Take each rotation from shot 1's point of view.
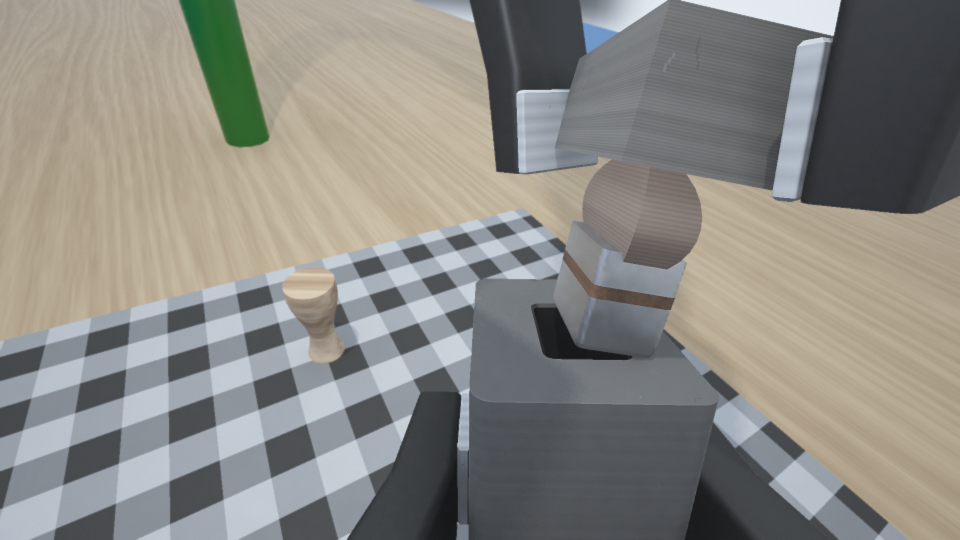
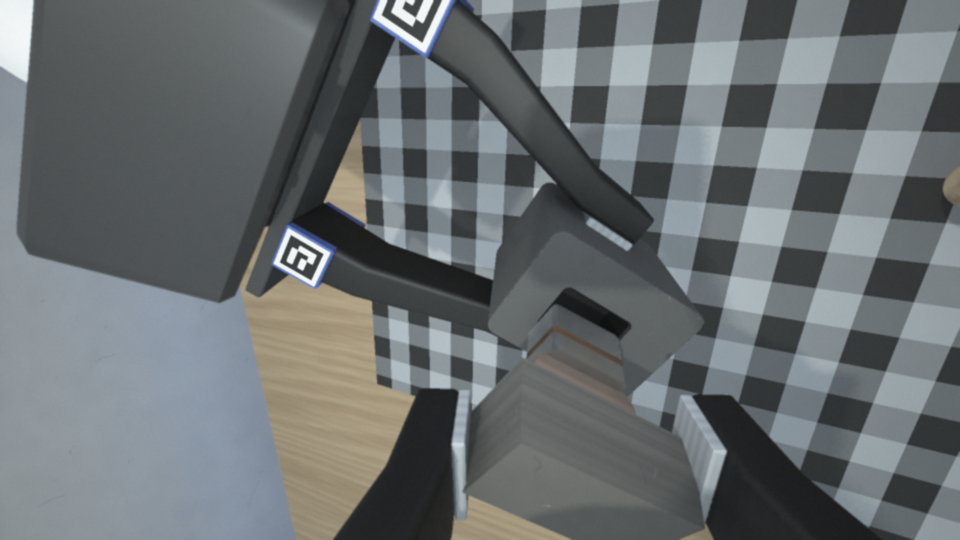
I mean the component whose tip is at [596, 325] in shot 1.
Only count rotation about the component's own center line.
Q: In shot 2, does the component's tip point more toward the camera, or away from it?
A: away

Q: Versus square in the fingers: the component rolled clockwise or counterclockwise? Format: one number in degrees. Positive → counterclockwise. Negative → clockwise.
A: -29

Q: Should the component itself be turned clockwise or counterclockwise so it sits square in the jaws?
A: counterclockwise
